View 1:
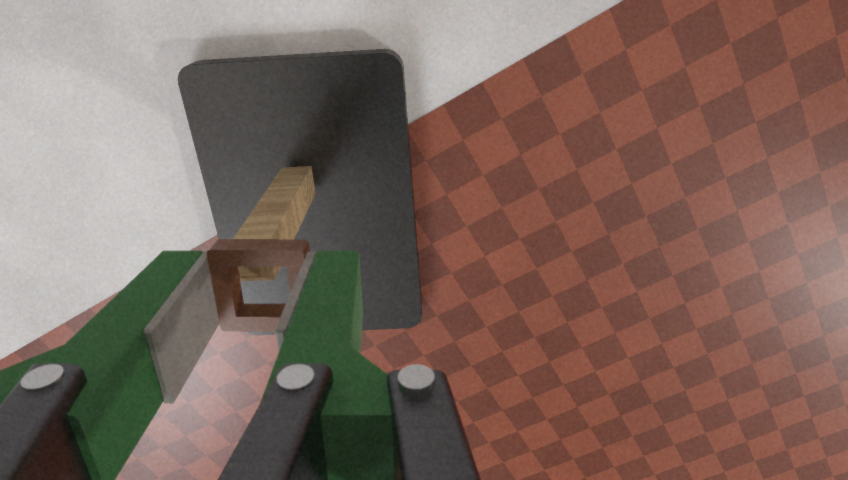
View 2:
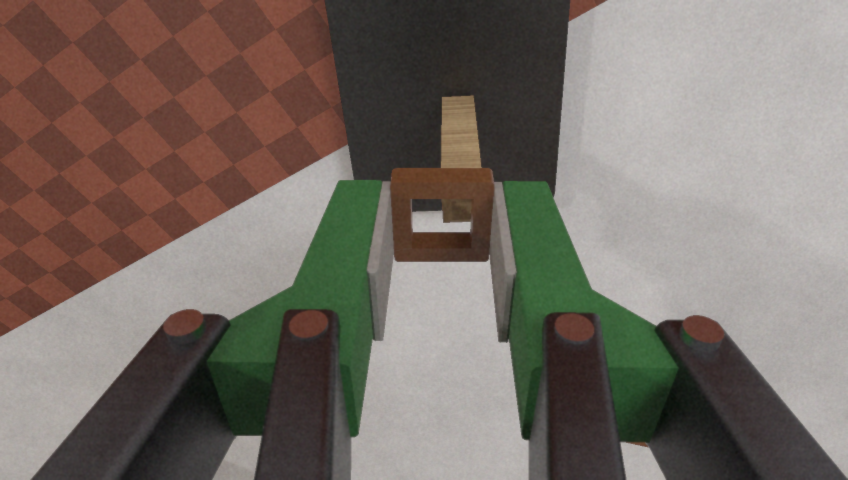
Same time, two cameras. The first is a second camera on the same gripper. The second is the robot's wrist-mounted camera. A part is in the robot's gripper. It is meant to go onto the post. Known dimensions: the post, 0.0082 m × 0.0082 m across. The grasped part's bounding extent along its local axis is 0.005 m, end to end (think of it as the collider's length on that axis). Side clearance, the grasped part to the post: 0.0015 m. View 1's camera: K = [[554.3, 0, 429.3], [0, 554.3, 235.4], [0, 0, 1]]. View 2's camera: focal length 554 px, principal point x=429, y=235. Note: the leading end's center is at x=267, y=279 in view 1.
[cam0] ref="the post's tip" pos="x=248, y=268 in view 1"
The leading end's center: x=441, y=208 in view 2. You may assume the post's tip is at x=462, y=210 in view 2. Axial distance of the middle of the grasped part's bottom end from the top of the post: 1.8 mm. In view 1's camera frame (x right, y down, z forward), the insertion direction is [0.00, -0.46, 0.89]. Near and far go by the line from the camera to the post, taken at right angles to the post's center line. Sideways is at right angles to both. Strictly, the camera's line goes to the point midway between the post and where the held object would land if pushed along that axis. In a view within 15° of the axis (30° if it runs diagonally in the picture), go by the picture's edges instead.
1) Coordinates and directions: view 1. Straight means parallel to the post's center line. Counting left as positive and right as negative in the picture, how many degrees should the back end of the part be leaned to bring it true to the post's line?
-2°

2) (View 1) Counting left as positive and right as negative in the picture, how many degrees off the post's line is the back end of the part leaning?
2°

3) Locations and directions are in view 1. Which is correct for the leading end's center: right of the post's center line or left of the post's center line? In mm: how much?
4.3 mm right

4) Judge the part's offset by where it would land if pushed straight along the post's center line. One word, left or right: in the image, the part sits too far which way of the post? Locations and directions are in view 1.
right

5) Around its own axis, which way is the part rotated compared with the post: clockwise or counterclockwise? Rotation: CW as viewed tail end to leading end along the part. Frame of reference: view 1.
clockwise

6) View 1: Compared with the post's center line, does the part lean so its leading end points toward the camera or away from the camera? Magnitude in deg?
1° away
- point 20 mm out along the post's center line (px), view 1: x=214, y=328
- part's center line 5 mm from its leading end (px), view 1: x=260, y=292
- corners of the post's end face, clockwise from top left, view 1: x=236, y=260, x=257, y=258, x=261, y=277, x=240, y=278
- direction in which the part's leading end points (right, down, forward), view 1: [0.01, -0.42, 0.91]
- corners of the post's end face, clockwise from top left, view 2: x=451, y=201, x=473, y=200, x=474, y=219, x=452, y=220
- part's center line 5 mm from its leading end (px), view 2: x=441, y=224
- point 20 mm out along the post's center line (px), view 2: x=466, y=276
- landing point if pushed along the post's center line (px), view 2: x=441, y=203
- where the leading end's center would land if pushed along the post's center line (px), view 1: x=270, y=275
